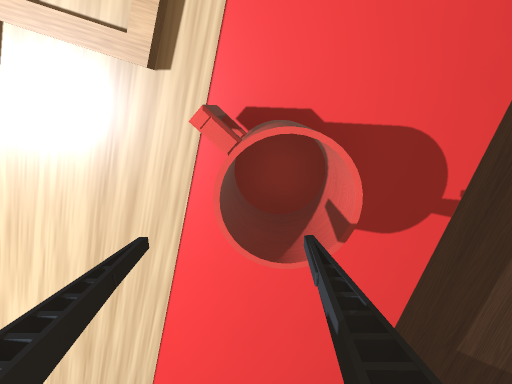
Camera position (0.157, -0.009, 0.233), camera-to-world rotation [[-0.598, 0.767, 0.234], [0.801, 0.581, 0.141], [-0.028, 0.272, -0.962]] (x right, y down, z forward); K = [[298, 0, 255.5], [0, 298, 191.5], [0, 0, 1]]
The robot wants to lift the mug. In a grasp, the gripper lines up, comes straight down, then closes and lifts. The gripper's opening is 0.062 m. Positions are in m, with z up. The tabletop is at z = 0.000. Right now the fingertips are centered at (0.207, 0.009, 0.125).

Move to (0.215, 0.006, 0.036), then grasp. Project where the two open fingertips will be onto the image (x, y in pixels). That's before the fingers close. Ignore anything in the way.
(186, 191) and (275, 190)

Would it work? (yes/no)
yes

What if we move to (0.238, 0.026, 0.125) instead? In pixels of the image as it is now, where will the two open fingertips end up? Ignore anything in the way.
(144, 315) and (288, 315)

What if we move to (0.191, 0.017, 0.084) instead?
(205, 195) and (325, 193)
